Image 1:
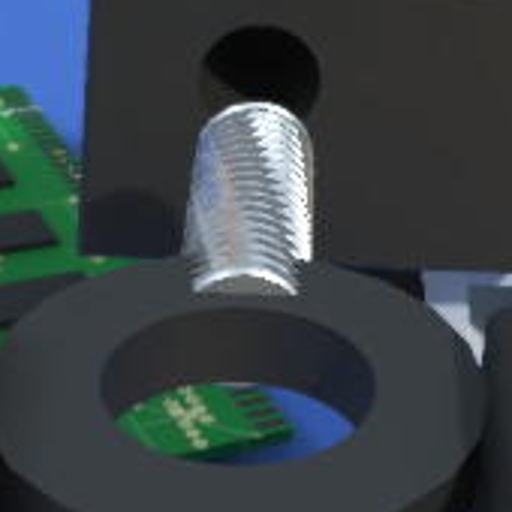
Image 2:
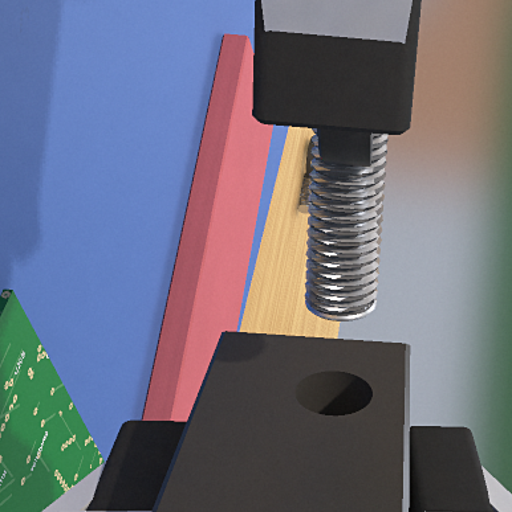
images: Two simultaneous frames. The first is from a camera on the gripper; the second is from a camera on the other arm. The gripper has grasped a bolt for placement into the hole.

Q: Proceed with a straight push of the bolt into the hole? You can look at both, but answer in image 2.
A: Yes. It's lined up and straight, so slide it straight in.

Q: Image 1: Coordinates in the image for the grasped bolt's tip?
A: (254, 152)

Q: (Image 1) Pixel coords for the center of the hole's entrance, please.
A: (259, 81)

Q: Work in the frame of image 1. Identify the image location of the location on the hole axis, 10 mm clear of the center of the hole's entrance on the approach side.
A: (254, 144)

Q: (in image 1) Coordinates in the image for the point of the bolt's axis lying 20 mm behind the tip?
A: (243, 314)

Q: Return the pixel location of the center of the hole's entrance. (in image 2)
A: (334, 392)

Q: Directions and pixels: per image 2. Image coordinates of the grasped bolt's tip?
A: (340, 304)

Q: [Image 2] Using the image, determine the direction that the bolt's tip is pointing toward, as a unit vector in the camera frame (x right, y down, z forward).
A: [-0.09, 0.93, 0.35]

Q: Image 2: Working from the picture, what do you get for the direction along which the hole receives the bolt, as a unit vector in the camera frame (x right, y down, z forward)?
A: [-0.09, 0.93, 0.35]

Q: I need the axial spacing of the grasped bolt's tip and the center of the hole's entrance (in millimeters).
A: 11.4

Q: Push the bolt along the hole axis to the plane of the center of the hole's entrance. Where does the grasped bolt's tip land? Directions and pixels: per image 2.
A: (335, 392)

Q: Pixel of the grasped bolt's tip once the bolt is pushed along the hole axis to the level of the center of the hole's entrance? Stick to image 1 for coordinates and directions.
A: (260, 79)
